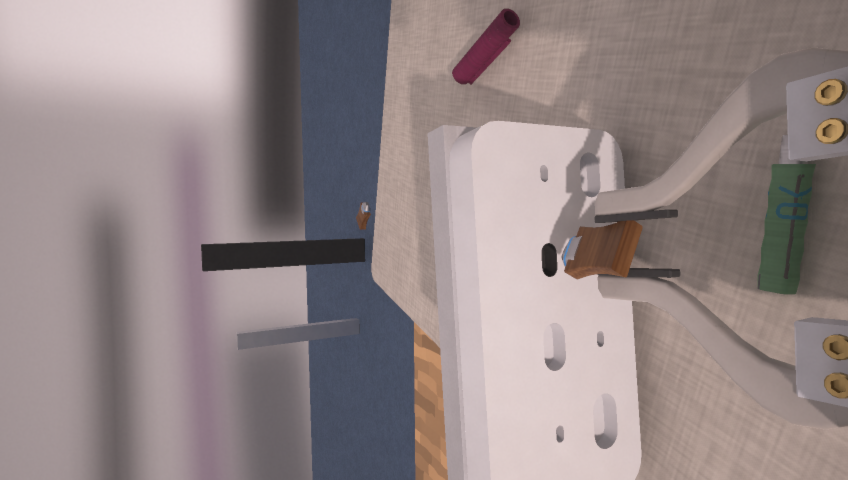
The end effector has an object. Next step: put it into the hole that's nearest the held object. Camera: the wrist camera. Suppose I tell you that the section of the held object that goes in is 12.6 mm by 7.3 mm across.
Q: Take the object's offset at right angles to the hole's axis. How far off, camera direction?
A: 1.5 mm too close to the camera.
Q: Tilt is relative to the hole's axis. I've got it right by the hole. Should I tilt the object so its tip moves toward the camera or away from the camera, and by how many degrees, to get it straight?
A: Tip toward the camera, 4°
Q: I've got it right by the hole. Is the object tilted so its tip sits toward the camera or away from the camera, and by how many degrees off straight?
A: Tip away from the camera, 4°
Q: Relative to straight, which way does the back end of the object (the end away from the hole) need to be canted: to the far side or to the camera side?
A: Far side
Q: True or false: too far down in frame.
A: False
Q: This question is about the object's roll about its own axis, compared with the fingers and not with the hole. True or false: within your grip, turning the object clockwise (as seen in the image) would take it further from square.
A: True
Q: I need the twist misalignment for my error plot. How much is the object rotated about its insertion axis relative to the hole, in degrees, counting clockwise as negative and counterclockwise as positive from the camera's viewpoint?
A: -30°
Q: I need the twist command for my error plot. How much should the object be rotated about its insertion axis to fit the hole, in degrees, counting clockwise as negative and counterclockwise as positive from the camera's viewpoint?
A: 30°
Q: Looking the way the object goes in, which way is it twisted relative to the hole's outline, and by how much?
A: Clockwise, 30°
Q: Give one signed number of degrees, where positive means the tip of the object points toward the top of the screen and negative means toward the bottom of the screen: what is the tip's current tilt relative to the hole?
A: -3
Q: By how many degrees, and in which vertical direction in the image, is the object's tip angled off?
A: 3° down
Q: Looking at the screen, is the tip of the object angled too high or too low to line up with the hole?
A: Too low
